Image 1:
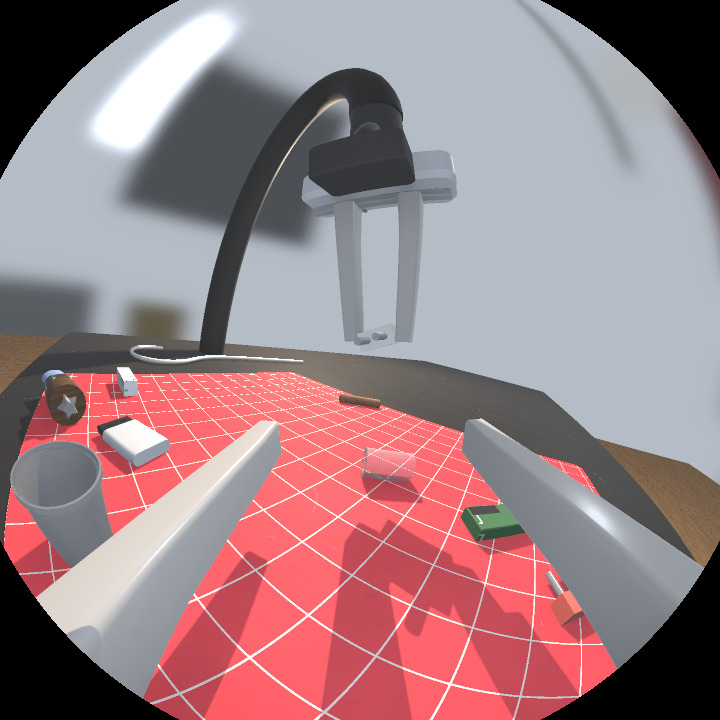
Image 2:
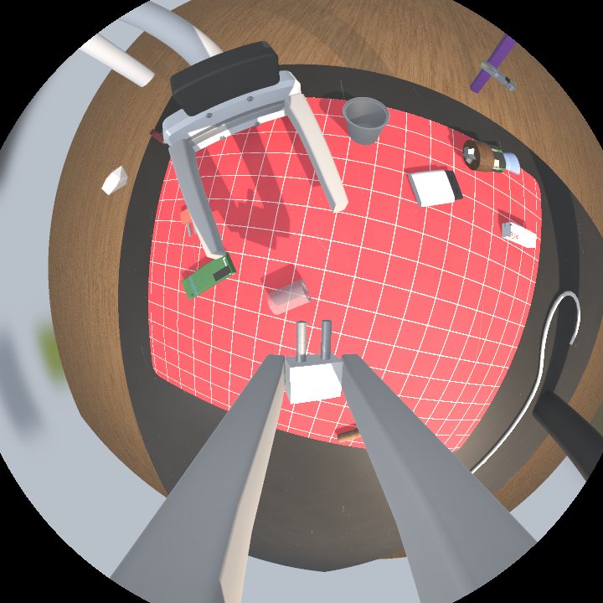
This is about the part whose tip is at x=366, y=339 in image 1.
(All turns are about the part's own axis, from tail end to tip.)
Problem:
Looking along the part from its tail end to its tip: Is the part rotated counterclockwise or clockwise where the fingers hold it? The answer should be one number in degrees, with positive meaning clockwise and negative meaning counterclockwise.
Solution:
+15
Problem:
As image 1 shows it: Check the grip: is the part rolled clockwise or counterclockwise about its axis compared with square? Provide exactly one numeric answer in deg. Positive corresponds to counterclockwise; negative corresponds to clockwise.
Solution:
+15
